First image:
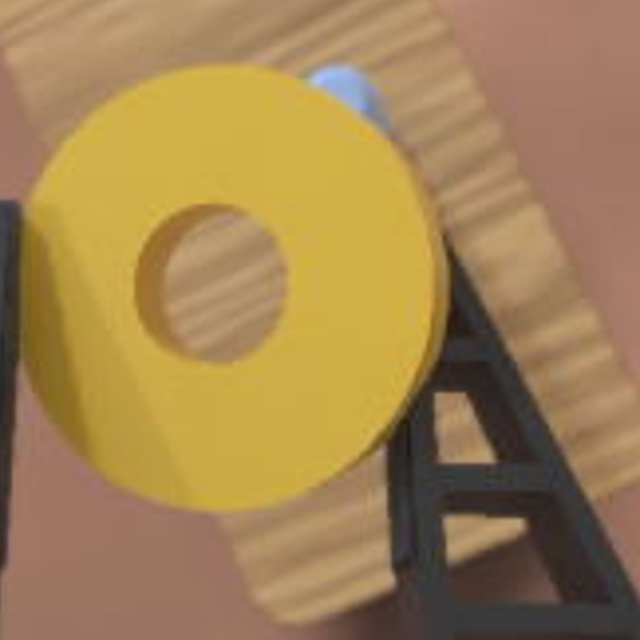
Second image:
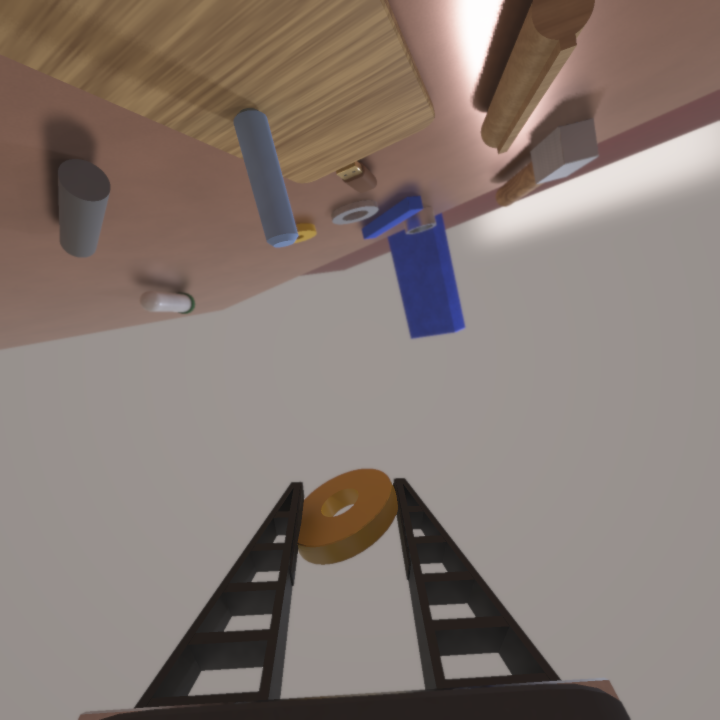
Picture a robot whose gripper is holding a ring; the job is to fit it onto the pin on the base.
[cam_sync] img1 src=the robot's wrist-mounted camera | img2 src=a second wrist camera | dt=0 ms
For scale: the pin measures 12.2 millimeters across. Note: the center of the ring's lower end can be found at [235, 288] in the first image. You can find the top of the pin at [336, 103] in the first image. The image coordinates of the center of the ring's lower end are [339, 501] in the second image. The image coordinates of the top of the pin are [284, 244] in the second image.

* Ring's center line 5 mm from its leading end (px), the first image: [215, 285]
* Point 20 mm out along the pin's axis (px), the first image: [320, 81]
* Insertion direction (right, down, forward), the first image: [0.23, 0.05, 0.97]
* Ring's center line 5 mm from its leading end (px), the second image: [345, 514]
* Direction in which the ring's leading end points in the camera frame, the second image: [-0.39, -0.90, -0.18]
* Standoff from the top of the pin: 90 mm
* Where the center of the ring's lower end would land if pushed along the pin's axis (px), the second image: [261, 224]
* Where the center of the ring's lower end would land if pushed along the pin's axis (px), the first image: [343, 296]

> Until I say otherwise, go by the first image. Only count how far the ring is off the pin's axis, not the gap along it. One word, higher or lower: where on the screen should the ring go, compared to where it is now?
higher

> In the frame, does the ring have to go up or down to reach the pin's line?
It has to go up in the frame.

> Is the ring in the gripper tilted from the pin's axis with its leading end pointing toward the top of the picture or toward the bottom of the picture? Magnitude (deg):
Down, 2°

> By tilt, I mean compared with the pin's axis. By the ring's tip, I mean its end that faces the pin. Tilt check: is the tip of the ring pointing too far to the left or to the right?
right

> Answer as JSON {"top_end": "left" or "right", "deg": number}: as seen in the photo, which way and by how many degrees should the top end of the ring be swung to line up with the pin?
{"top_end": "right", "deg": 9}

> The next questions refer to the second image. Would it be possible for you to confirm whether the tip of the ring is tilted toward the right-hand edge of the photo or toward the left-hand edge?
It is tilted toward the left-hand edge.

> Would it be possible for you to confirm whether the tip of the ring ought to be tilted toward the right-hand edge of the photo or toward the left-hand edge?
It ought to be tilted toward the right-hand edge.
